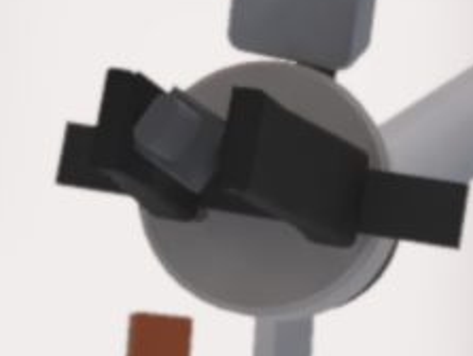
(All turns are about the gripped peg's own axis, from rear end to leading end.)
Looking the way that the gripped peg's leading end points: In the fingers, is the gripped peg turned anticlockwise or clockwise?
Anticlockwise

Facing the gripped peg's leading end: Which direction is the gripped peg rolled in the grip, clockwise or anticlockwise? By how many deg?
Clockwise, 26°
